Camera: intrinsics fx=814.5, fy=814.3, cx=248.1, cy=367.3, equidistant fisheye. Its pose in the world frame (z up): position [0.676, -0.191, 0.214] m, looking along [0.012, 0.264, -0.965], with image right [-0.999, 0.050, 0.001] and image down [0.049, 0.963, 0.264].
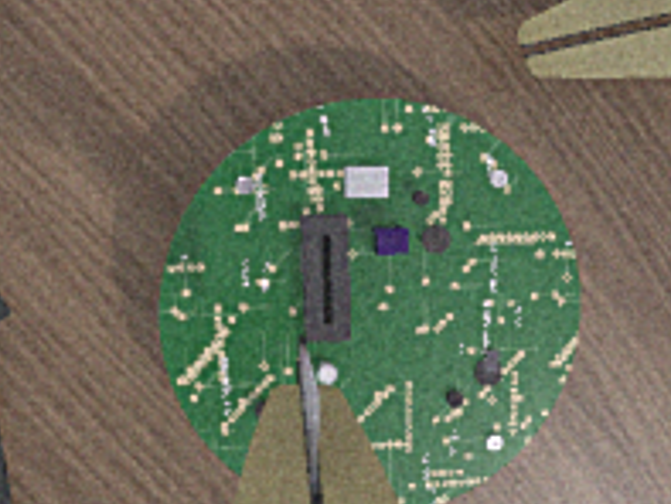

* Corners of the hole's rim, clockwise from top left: x=321, y=235, x=329, y=234, x=332, y=323, x=324, y=324
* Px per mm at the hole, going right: 4.3
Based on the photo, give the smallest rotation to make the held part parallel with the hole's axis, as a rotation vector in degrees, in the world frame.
[0, 0, 0]
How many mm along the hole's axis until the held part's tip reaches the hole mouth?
Can't tell exactly when looking along the axis: probably 21 to 41 mm. A side view would help.
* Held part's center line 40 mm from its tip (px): x=314, y=453
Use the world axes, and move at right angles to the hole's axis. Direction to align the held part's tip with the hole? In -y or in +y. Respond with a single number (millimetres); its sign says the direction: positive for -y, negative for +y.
15.8
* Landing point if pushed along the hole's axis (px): x=292, y=347
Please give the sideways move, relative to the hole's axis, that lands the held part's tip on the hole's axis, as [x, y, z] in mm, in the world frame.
[-8.7, -15.8, 0.0]
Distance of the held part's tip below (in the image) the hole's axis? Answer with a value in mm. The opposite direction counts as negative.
16.2
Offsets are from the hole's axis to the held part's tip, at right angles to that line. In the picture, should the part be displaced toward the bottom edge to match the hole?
No
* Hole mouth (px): x=327, y=279
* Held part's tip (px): x=299, y=381
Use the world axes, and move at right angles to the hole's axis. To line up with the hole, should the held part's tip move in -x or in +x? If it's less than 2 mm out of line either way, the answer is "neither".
-x
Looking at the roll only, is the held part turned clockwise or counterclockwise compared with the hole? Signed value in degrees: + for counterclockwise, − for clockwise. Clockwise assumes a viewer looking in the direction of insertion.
-3
